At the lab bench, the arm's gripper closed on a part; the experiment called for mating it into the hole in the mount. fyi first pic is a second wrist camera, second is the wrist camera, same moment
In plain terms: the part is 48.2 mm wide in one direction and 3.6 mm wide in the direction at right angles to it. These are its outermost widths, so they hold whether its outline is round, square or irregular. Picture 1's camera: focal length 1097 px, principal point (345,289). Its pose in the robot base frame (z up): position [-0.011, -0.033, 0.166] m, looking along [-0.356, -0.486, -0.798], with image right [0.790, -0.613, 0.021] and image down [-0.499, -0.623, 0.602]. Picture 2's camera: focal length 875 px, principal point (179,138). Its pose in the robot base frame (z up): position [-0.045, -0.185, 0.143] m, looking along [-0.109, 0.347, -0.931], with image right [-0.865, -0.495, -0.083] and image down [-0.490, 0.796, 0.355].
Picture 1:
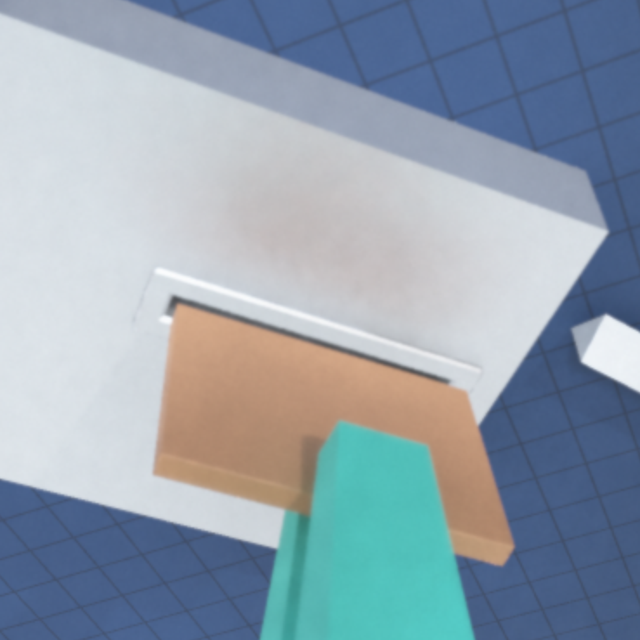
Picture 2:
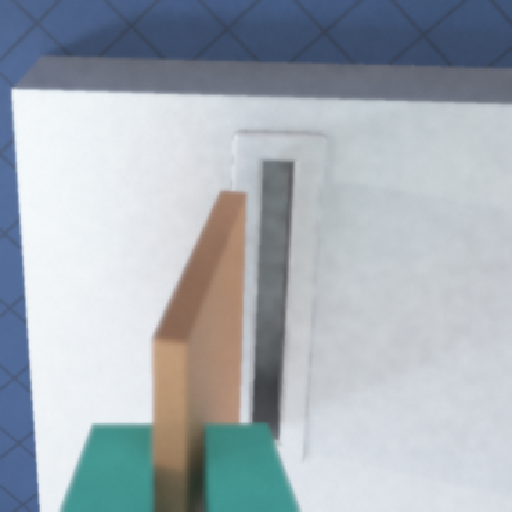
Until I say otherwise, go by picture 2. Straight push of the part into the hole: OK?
Not yet. Tilt the part's tail end 8 degrees to the right, pivoting on its leading end. Move the part 0.0061 m to the right. Then guide it straight in.
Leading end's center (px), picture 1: (323,357)
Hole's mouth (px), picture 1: (311,351)
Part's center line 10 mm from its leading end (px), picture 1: (327,393)
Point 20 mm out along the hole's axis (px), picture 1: (311,437)
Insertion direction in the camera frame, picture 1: [-0.02, -0.60, 0.80]
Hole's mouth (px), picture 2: (271,311)
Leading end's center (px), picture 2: (230,342)
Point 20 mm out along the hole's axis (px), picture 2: (273,393)
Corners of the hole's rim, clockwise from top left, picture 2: (262,161), (295,163), (279,443), (251,441)
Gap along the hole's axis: 0.0082 m
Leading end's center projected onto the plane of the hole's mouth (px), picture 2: (231,311)
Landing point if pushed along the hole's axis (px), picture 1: (322,324)
